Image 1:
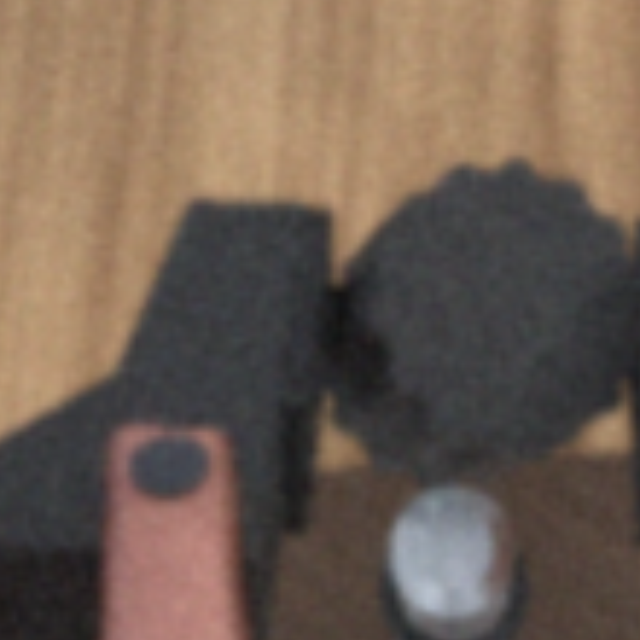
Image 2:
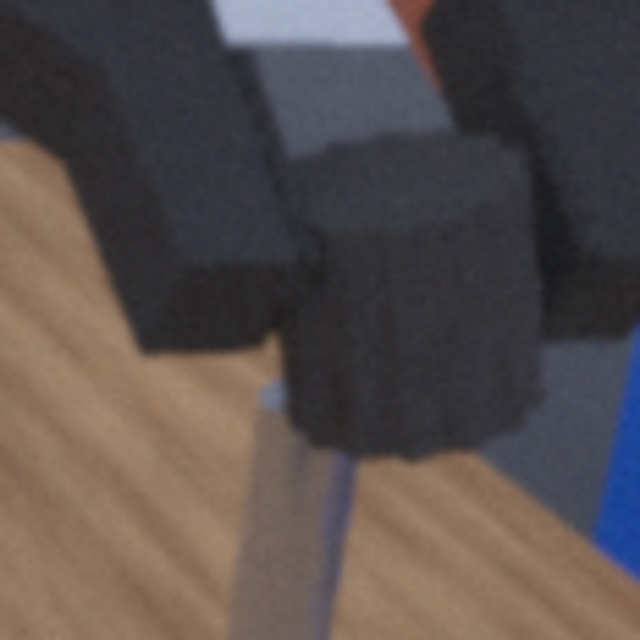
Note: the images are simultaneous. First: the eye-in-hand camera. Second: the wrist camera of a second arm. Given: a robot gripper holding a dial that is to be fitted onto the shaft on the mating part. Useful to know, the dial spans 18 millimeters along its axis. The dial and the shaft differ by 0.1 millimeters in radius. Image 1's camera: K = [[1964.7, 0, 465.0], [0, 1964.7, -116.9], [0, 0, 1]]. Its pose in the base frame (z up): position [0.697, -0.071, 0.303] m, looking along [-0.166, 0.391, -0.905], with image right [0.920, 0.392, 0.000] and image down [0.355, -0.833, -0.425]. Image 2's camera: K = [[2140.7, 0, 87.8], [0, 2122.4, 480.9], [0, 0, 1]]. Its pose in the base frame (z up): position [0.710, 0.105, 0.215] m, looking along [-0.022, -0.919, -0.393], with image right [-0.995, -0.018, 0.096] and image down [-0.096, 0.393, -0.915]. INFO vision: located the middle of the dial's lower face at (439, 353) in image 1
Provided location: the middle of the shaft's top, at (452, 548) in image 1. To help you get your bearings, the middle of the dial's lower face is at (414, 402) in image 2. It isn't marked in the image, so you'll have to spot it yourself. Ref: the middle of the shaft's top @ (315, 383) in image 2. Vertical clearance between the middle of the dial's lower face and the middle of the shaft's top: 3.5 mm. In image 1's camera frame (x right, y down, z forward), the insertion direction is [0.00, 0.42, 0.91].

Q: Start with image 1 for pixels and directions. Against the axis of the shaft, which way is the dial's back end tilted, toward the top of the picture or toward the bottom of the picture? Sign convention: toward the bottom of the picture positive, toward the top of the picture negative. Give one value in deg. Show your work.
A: Bottom at (439, 353)
10 mm back along its center line: (478, 325)
If it were straight, that would be at (437, 323)
The difference has a component of 1.7 px toward the bottom of the picture
At about 14.75 px/mm, that's 1.7 / 14.75 = 0.1 mm
Its back end leans asin(0.1 / 10) = 1° that way, so its bottom points toward the top of the picture
Answer: +1
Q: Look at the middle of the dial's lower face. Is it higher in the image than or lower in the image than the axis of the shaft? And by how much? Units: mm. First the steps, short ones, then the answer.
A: Bottom at (439, 353), shaft at (452, 548)
Gap along the axis ≈ 3.5 mm
Pushed straight on, it lands at (440, 363)
Its miss has a component of 184.4 px toward the top of the picture
Scale that way ≈ 14.17 px/mm
Offset = 184.4 / 14.17 = 13.0 mm
Answer: Higher, 13.0 mm
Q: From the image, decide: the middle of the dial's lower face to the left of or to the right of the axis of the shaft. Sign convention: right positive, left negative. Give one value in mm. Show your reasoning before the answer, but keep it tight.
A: Bottom at (439, 353), shaft at (452, 548)
Gap along the axis ≈ 3.5 mm
Pushed straight on, it lands at (440, 363)
Its miss has a component of 13.4 px left
Scale that way ≈ 13.78 px/mm
Offset = 13.4 / 13.78 = 1.0 mm
Answer: -1.0
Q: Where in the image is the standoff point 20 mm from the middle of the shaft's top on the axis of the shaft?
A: (450, 509)
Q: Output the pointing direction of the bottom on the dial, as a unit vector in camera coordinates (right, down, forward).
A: [-0.27, 0.40, 0.88]
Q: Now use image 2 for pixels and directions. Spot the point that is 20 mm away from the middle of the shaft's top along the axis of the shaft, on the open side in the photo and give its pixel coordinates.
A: (351, 141)
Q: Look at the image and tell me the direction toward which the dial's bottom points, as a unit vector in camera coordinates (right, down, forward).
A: [0.16, 0.87, 0.47]
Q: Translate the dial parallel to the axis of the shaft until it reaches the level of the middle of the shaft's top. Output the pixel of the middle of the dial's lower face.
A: (407, 445)
